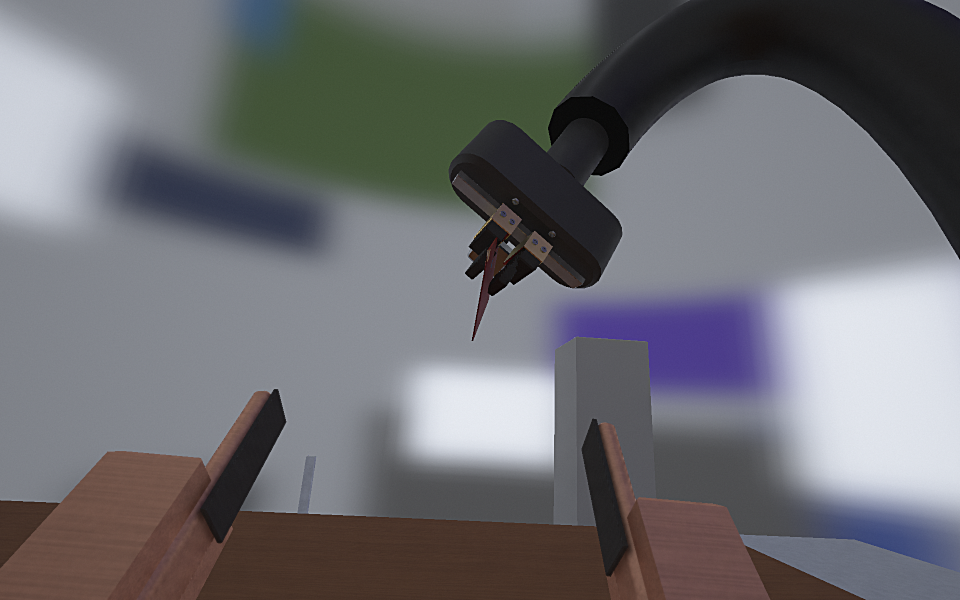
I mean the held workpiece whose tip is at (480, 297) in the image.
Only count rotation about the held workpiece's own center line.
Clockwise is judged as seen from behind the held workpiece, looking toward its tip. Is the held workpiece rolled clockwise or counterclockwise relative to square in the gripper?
clockwise

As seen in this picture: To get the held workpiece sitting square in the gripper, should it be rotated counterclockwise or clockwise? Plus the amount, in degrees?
clockwise, 31 degrees
